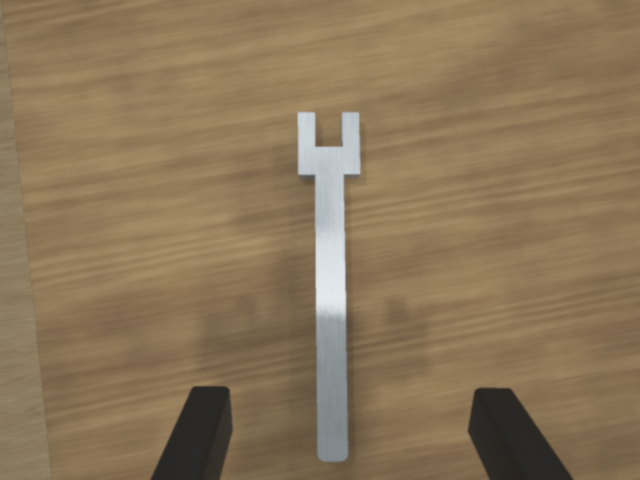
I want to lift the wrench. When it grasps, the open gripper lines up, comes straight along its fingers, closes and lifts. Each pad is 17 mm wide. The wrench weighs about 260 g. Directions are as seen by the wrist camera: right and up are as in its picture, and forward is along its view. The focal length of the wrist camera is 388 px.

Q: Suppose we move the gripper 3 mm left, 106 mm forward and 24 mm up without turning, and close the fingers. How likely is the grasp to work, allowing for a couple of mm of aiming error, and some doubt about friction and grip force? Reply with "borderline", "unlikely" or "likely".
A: borderline

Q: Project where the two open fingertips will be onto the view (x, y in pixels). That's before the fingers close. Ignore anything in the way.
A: [269, 281] and [390, 282]

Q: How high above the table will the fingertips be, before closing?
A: 10 mm
